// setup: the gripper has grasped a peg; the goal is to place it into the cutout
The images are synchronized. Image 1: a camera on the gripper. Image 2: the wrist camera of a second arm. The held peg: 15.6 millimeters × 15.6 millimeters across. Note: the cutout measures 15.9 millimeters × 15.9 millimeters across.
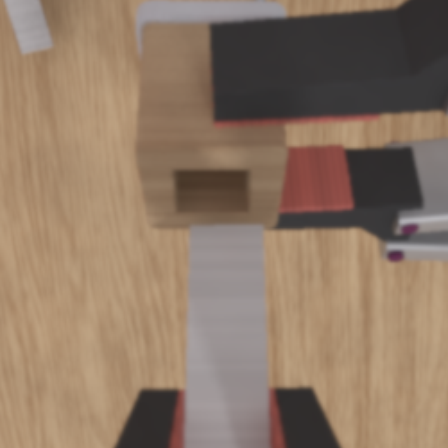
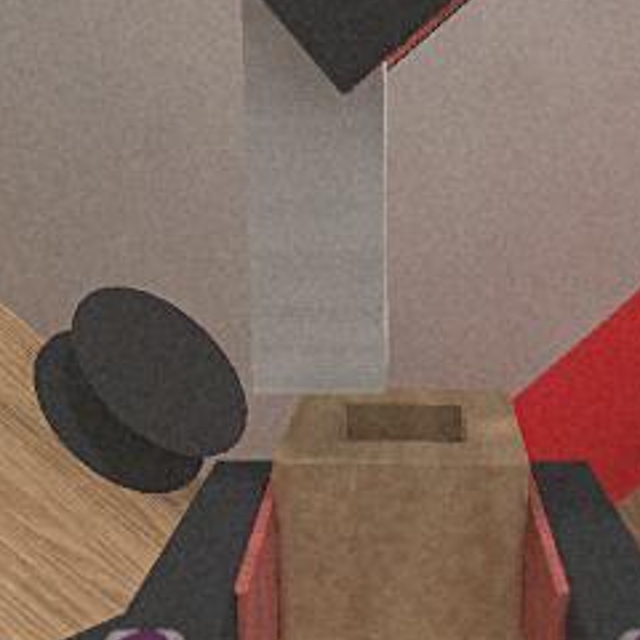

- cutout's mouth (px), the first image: (211, 193)
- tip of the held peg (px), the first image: (226, 243)
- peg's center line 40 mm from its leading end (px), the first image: (227, 418)
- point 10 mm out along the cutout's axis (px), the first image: (211, 233)
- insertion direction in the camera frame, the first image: [-0.01, -0.91, 0.42]
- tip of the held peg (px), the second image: (324, 376)
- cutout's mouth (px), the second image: (402, 420)
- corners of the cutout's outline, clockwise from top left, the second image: (346, 401), (461, 402), (466, 441), (336, 440)
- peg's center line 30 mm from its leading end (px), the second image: (320, 136)
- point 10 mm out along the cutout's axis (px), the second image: (403, 345)
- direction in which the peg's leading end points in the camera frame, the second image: [0.00, 0.98, 0.18]
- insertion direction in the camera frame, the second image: [0.00, 0.98, 0.18]
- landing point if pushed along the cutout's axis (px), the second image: (325, 427)
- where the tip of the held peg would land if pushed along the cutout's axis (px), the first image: (226, 217)
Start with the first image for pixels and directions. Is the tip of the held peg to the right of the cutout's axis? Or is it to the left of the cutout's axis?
right
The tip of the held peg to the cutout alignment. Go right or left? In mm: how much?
left, 3 mm
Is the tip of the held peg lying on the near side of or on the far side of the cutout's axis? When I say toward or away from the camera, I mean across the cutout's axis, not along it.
far side
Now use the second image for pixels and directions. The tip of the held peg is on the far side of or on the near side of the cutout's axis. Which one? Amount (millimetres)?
near side, 3 mm
